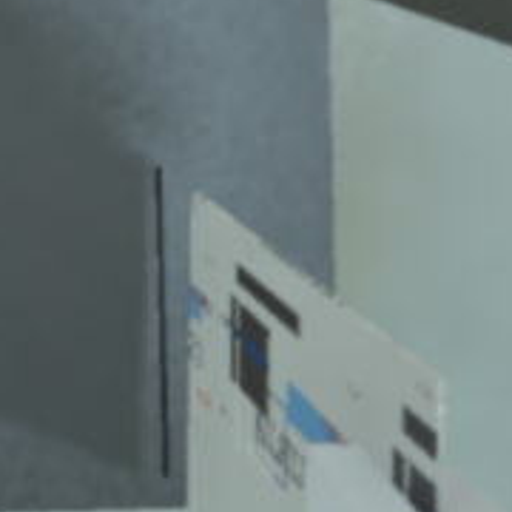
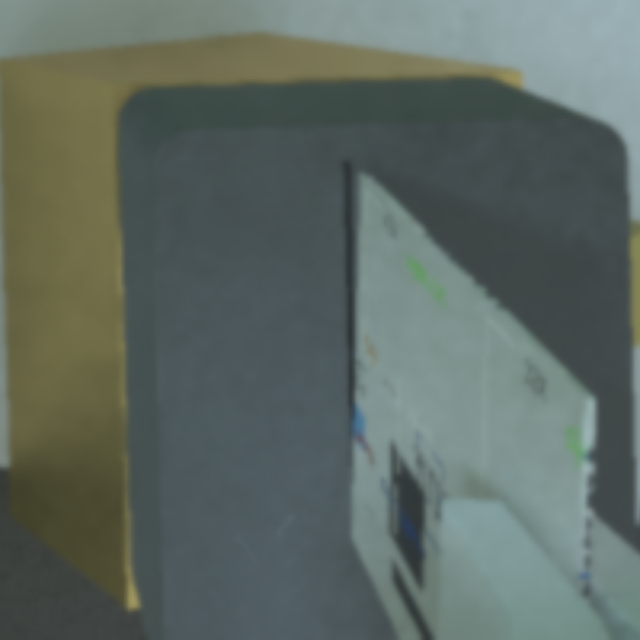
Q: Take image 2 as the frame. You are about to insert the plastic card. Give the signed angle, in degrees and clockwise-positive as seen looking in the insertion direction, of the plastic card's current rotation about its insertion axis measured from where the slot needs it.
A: +3°

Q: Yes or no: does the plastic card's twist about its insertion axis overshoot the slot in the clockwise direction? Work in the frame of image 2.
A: Yes

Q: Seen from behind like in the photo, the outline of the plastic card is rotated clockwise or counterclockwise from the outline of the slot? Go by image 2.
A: clockwise

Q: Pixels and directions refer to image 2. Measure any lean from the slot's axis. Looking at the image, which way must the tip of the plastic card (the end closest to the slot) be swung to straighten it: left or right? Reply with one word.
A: left

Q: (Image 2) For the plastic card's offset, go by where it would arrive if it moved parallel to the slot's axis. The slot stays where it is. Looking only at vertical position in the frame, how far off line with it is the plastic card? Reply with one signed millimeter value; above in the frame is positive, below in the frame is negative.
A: +1 mm

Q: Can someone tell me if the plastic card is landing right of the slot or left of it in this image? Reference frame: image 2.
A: It's landing left of it.

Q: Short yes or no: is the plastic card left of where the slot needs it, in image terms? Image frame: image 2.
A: Yes
